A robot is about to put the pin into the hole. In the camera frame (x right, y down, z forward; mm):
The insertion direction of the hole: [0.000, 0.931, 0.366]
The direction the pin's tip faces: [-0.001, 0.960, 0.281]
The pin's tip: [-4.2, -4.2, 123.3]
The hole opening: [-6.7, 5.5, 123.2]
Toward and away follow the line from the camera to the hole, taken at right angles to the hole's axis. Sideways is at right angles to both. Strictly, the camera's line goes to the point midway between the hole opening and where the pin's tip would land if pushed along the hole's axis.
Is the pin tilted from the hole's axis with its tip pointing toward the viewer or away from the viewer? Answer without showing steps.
toward
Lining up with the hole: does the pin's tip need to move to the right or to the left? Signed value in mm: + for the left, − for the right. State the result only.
3
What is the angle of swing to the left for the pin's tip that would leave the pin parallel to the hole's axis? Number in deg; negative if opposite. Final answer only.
0
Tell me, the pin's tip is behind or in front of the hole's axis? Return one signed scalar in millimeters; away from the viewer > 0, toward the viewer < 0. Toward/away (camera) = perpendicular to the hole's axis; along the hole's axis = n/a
4
